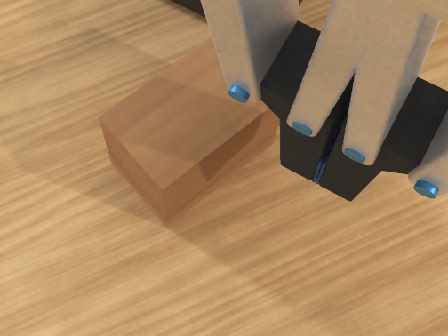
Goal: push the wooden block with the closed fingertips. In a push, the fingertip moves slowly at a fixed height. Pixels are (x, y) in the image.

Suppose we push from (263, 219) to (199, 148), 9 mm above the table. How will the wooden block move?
It slides along with almost no turn.
